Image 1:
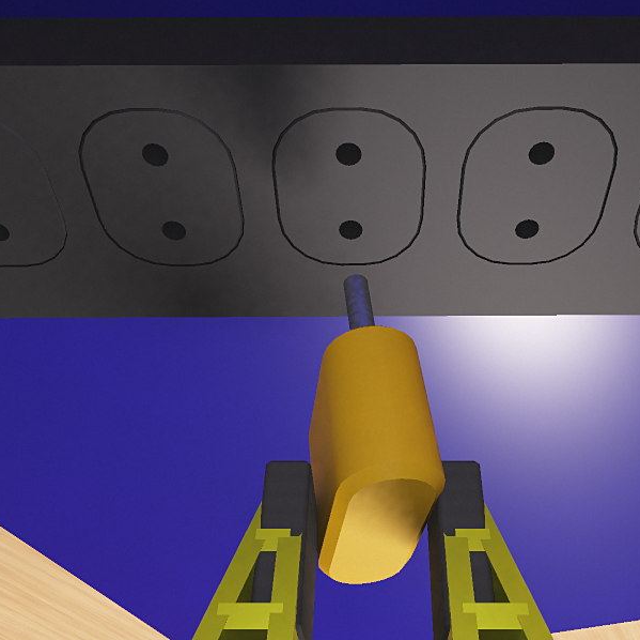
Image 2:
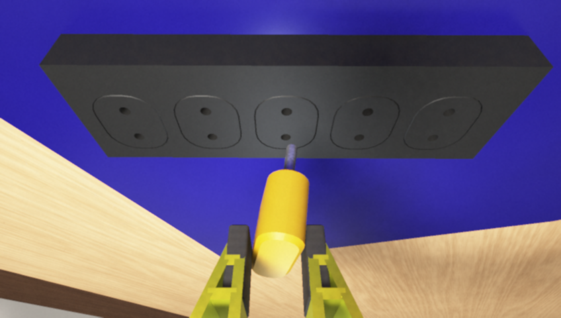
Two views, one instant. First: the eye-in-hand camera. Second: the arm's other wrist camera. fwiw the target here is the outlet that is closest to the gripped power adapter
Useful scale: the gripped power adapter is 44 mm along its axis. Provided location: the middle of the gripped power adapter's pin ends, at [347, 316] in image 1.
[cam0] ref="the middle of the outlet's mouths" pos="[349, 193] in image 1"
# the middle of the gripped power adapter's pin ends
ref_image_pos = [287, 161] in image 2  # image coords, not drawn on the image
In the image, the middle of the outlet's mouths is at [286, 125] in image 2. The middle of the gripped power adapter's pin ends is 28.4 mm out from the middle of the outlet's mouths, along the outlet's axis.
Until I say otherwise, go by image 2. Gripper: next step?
Tilt the gripped power adapter's back end 7 deg right and 4 deg farther from the camera, pivoting on its tip. Turn it 9 deg counterclockwise, as seen from its back end. Move the gripped power adapter 8 mm farther from the camera. Then guide it straight in.
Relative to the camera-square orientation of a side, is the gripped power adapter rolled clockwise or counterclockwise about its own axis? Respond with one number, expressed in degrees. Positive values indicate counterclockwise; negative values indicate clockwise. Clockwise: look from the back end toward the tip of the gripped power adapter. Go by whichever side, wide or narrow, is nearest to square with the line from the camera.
-6
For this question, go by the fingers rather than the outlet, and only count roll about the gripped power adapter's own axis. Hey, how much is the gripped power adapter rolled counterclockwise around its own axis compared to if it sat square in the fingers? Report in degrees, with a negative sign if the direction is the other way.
-10
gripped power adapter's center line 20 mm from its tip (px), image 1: [359, 402]
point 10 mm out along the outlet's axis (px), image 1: [348, 222]
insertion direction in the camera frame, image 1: [-0.01, -0.70, 0.71]
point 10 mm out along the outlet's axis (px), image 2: [286, 140]
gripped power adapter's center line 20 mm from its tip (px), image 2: [282, 200]
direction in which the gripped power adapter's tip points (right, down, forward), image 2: [0.13, -0.77, 0.63]
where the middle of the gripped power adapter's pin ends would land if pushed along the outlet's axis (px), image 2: [286, 113]
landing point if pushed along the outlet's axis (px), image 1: [350, 226]
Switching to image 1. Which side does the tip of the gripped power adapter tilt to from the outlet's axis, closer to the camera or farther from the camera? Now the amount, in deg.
4 deg closer
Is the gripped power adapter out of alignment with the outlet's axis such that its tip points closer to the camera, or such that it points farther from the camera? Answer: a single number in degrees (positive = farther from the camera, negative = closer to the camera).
-4
